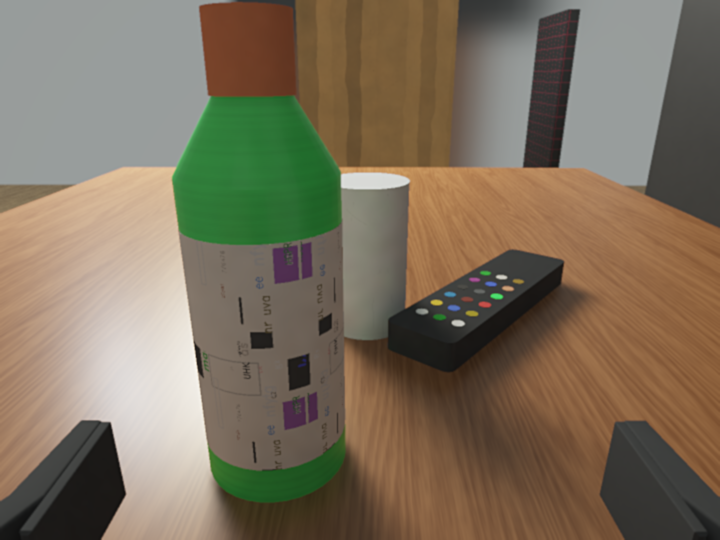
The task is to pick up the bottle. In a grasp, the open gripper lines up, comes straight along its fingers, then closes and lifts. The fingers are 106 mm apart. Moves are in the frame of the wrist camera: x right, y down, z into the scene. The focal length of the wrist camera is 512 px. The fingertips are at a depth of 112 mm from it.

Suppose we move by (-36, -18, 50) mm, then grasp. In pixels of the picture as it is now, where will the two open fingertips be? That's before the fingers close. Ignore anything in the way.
(80, 341) and (416, 341)

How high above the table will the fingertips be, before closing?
69 mm

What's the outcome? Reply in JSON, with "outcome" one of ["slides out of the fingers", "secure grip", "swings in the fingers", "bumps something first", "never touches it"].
{"outcome": "never touches it"}
